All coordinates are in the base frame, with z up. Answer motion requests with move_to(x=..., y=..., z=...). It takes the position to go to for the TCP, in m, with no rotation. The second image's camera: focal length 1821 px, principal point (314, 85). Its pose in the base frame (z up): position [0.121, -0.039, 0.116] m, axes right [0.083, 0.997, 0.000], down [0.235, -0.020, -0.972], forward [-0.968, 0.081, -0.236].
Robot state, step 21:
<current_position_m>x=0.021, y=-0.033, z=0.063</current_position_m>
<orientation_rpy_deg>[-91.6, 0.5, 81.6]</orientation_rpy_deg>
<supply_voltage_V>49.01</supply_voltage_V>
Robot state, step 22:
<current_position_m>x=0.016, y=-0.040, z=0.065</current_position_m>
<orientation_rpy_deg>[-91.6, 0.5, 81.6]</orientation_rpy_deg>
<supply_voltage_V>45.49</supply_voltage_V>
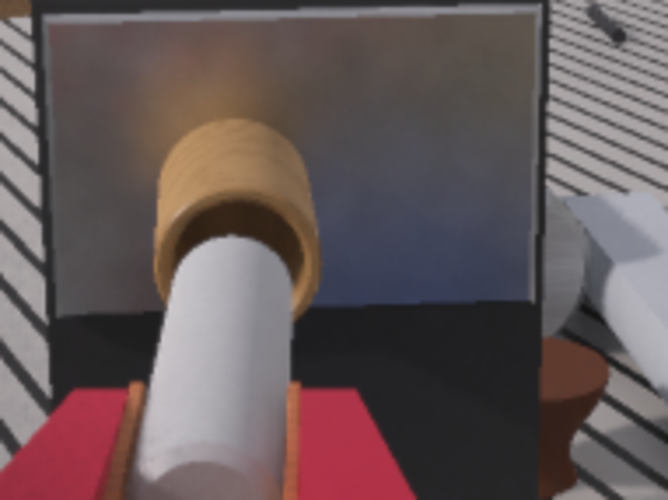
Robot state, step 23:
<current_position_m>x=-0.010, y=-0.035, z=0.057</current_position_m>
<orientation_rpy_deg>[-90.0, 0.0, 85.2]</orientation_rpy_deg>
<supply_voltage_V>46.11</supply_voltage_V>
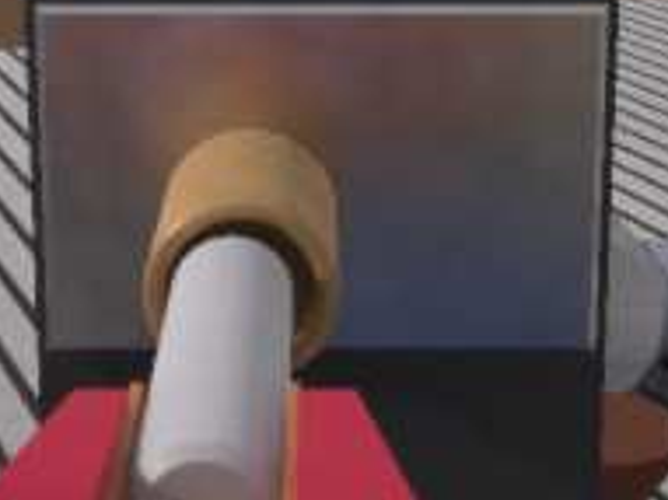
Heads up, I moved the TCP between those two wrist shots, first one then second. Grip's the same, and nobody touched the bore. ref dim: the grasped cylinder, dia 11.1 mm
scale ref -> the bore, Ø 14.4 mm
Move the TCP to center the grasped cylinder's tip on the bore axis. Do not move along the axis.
move_to(x=-0.010, y=-0.034, z=0.056)
